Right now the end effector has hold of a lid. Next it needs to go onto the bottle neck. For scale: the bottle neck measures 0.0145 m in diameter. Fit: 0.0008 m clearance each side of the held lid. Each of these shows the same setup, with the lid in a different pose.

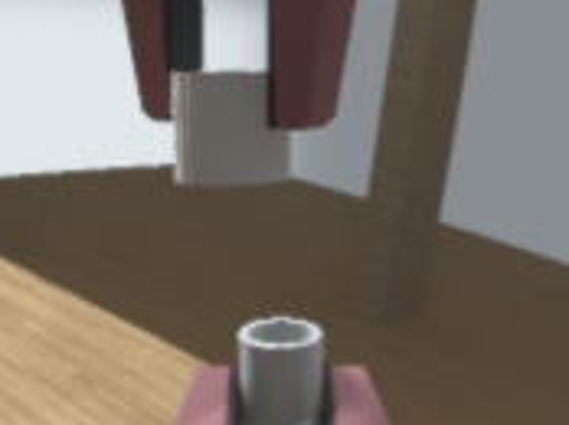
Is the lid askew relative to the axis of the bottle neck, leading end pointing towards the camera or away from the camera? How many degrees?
2.6 degrees towards
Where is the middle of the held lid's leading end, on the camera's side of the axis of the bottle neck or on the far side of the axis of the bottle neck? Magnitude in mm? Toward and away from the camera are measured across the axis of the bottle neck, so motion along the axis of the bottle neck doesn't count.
7.0 mm to the far side
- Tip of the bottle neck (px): (280, 332)
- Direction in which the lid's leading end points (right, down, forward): [0.02, 0.94, 0.35]

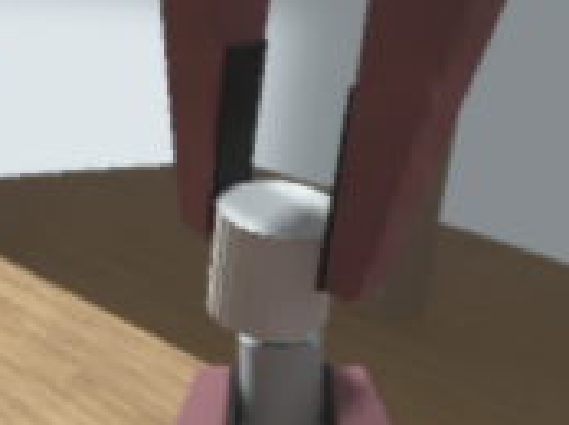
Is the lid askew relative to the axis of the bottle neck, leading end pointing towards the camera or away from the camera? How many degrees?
14.3 degrees away
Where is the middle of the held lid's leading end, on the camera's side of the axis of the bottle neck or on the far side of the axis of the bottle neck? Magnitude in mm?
4.2 mm to the camera's side
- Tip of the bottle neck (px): (280, 332)
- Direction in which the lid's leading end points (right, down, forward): [-0.12, 0.79, 0.60]

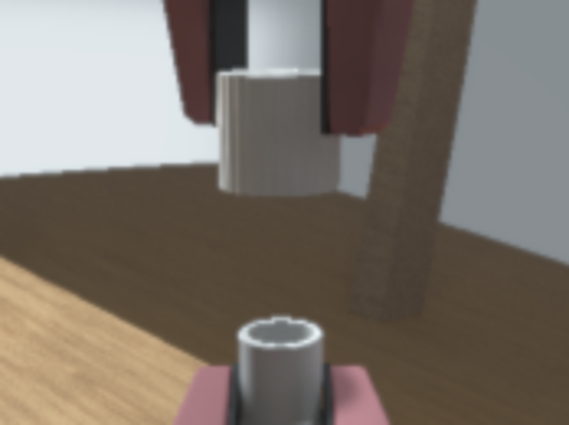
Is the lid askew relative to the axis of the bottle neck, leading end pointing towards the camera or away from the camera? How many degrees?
0.0 degrees
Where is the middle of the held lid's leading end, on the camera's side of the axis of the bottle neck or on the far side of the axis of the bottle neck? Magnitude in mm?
0.0 mm
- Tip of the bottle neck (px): (280, 332)
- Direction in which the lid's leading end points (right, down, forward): [0.00, 0.92, 0.39]

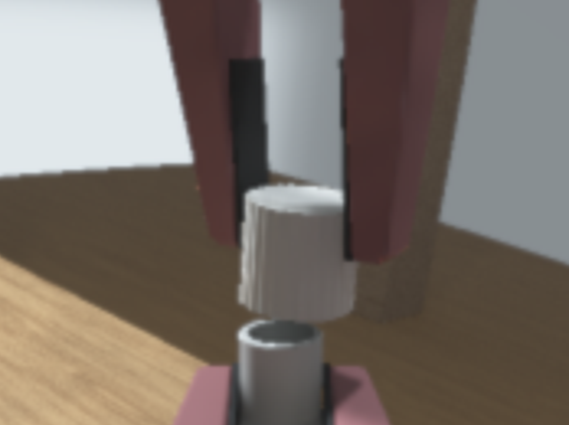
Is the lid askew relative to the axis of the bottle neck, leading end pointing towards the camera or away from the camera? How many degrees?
2.4 degrees away
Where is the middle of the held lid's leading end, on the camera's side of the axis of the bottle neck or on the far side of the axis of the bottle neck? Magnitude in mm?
4.7 mm to the far side
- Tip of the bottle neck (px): (280, 332)
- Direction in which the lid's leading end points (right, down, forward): [-0.06, 0.90, 0.43]

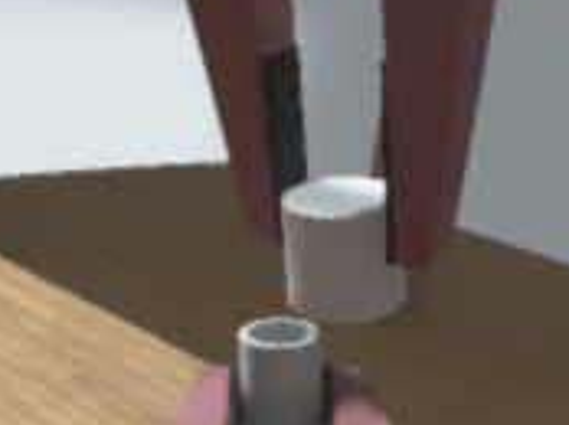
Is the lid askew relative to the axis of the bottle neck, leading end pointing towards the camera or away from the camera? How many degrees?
8.4 degrees away
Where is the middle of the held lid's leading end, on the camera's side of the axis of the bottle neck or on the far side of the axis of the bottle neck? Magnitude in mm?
3.0 mm to the far side
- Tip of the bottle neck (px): (280, 332)
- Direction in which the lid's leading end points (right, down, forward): [0.07, 0.85, 0.52]

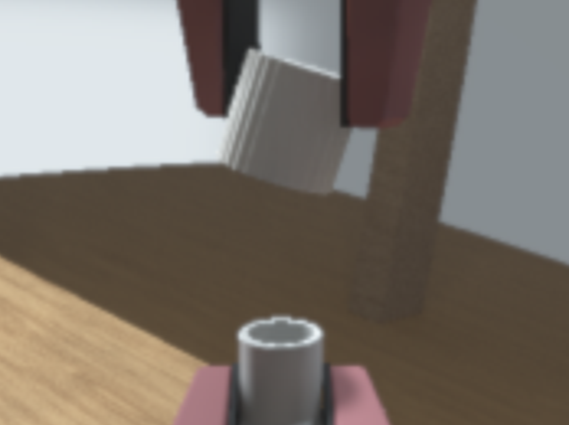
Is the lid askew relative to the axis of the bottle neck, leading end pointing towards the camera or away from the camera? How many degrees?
0.4 degrees towards
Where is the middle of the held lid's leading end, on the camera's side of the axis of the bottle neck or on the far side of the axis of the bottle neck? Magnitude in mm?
1.5 mm to the far side
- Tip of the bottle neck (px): (280, 332)
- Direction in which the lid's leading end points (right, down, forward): [-0.30, 0.88, 0.37]

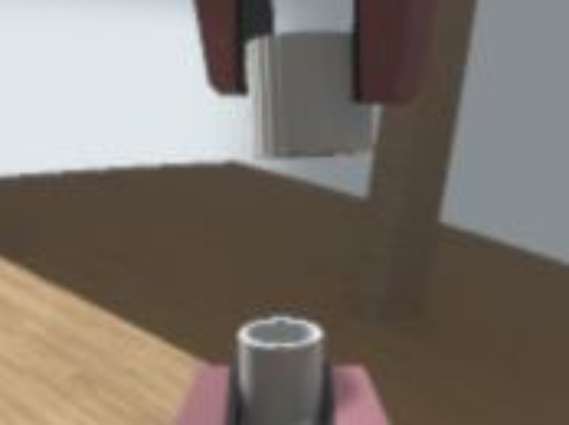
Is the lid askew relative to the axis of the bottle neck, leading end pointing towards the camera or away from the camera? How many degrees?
12.0 degrees towards
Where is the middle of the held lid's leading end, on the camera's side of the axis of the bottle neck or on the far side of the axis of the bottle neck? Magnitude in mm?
0.7 mm to the camera's side
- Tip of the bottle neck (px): (280, 332)
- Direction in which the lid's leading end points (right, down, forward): [0.05, 0.98, 0.19]
